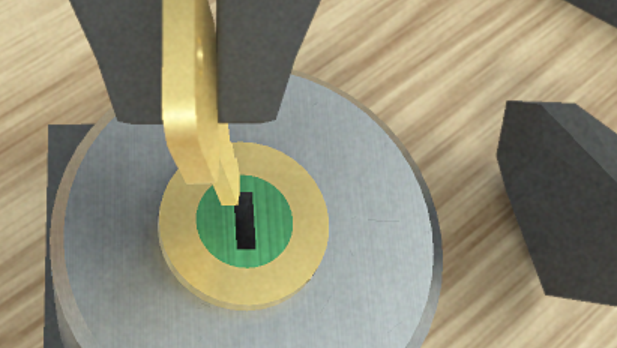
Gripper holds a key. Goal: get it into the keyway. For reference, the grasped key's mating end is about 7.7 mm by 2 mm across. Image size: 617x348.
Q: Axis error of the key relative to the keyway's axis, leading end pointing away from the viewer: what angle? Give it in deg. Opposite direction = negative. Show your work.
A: Leading end at [231, 182]
30 mm back along its center line: [200, 100]
If it were straight, that would be at [263, 81]
The difference has a component of 34.8 px toward the viewer
At about 8.45 px/mm, that's 34.8 / 8.45 = 4.1 mm
Its back end leans asin(4.1 / 30) = 8° that way, so its leading end points away from the viewer
=> +8
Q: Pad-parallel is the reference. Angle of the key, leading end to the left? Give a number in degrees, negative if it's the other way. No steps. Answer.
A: -8
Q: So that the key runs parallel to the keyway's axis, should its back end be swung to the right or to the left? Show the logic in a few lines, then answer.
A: Leading end at [231, 182]
30 mm back along its center line: [200, 100]
If it were straight, that would be at [263, 81]
The difference has a component of 52.7 px to the left
At about 9.44 px/mm, that's 52.7 / 9.44 = 5.6 mm
Its back end leans asin(5.6 / 30) = 11° that way, so its leading end points to the right
=> Right
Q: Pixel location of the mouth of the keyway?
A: [244, 220]
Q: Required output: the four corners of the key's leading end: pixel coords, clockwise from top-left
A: [224, 174], [239, 174], [239, 191], [224, 191]
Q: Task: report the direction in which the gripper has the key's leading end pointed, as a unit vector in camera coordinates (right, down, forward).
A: [0.13, 0.37, 0.92]
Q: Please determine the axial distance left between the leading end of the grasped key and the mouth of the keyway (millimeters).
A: 12.5 mm
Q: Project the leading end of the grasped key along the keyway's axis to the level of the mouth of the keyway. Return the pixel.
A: [222, 214]
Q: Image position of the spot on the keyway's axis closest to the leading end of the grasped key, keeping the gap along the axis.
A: [256, 189]
